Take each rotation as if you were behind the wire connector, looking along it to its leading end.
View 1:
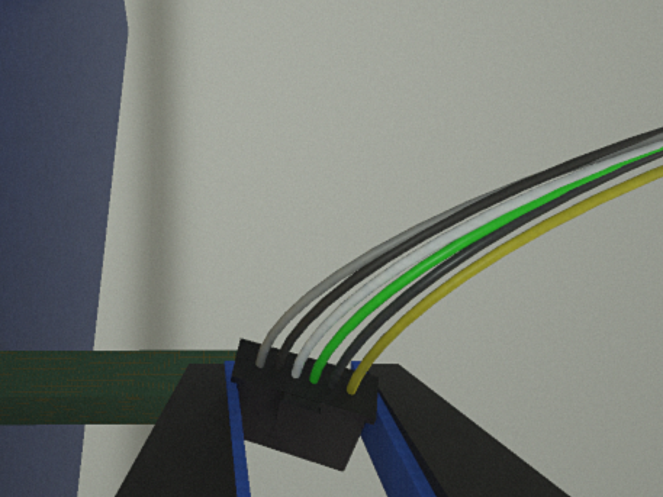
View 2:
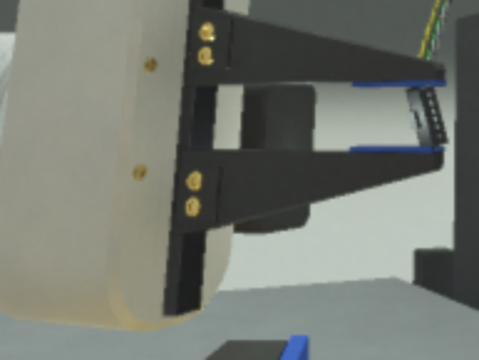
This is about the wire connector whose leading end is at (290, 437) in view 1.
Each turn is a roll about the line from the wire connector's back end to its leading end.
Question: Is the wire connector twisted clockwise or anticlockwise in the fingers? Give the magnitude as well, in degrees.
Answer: 17° clockwise
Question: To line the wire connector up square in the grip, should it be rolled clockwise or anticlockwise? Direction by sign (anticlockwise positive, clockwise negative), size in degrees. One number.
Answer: +17
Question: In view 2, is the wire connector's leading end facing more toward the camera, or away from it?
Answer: Toward
